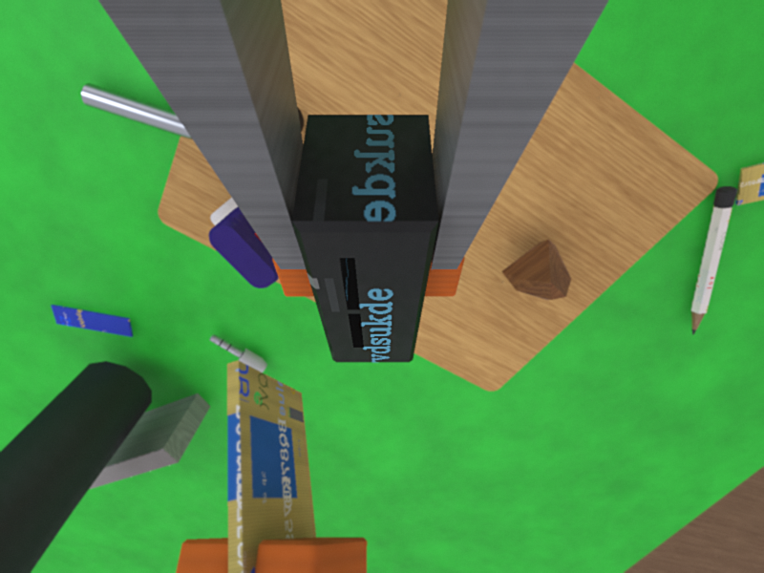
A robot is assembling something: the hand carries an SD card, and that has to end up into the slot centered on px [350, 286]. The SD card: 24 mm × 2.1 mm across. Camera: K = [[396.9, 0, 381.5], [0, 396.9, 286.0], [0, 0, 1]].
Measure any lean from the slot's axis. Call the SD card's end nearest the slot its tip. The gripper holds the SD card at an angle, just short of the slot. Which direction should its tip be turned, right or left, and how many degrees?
Right, 11 degrees
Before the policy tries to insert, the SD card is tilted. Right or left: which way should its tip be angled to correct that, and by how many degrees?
Right, 11 degrees
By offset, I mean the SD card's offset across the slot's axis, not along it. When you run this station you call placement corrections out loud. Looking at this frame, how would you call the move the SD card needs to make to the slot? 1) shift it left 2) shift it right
2
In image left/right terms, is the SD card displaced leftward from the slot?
Yes
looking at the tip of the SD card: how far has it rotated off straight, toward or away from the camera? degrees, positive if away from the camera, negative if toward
+2°
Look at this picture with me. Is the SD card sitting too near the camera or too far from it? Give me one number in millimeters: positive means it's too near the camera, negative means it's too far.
+9.1 mm
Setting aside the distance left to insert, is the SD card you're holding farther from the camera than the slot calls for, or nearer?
Nearer
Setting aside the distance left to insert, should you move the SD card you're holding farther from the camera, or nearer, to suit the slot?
Farther
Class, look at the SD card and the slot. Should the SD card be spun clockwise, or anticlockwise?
clockwise
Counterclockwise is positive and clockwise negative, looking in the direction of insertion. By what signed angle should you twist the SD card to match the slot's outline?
-16°
